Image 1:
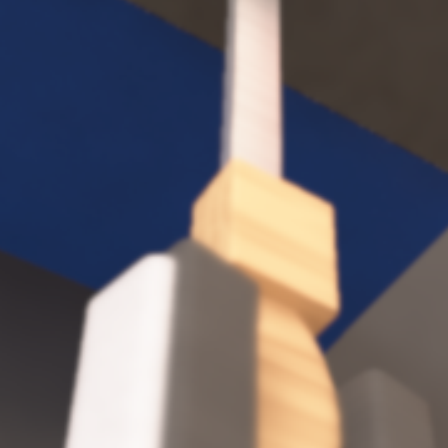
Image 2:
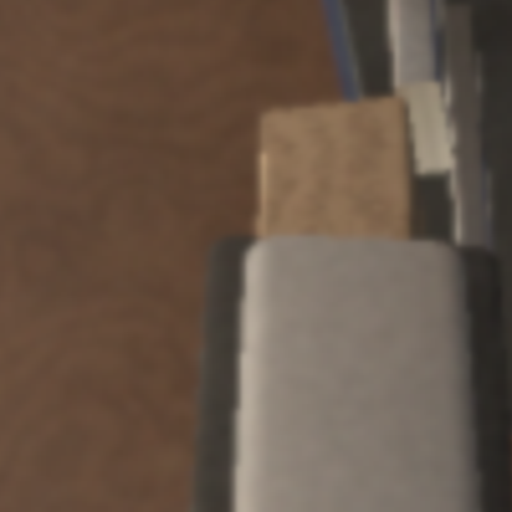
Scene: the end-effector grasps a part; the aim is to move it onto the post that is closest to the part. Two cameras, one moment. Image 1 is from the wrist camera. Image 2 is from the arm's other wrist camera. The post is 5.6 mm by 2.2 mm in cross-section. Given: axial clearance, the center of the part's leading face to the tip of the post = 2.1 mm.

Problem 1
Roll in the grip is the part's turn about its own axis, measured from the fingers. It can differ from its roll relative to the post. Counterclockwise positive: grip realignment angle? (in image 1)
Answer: -11°

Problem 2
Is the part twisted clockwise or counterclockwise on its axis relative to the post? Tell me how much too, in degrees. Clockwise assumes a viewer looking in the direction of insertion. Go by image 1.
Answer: 2° clockwise

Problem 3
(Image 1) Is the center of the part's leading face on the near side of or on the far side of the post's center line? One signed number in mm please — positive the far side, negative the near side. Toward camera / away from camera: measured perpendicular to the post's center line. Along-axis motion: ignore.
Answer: -3.9

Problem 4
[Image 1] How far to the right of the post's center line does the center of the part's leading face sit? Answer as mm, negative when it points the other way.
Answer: +1.1

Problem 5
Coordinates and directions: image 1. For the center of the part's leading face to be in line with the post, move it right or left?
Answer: Left

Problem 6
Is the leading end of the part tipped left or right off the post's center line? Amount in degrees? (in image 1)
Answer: 0°
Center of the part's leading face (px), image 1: (263, 206)
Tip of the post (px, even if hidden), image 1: (250, 223)
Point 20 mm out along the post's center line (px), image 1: (247, 390)
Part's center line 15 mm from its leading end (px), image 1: (262, 330)
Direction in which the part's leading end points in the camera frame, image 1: [0.00, -0.74, 0.68]
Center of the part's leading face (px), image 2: (349, 183)
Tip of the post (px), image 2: (424, 128)
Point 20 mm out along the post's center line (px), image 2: (438, 426)
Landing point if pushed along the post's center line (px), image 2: (348, 155)
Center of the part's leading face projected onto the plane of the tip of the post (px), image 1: (263, 190)
